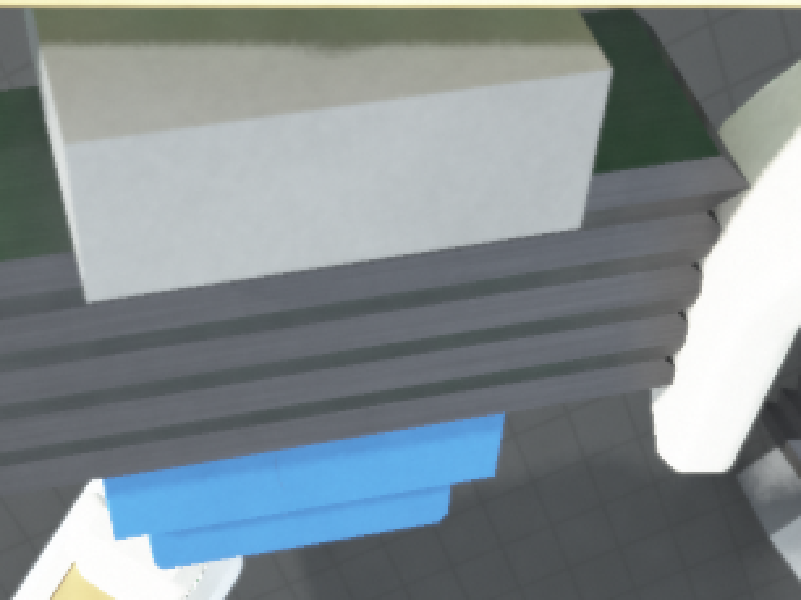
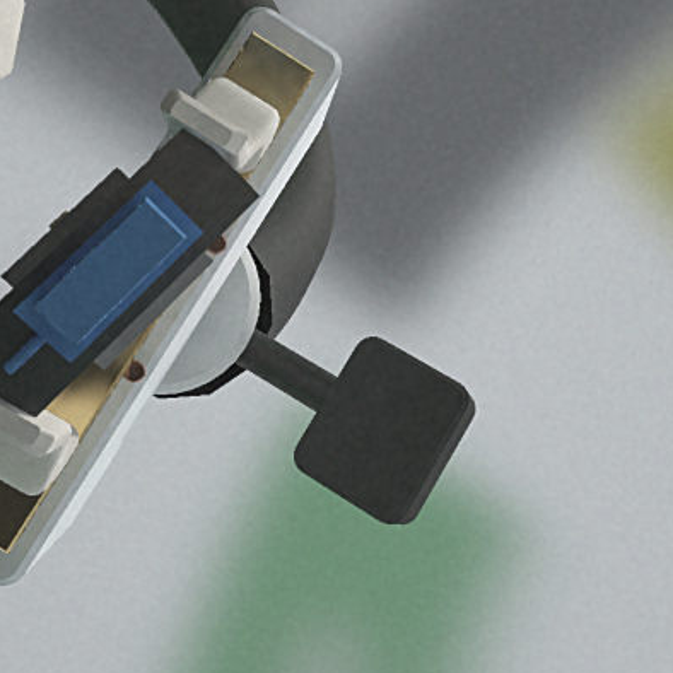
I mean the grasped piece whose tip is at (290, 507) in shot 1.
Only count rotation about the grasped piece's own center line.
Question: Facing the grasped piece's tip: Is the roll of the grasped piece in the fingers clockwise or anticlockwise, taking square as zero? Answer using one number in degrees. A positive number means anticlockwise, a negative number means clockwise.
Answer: -12.8
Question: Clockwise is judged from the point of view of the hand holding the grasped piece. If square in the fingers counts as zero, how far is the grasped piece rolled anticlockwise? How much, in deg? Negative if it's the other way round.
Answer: 12.8
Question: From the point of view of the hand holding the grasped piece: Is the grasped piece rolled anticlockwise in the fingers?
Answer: Yes
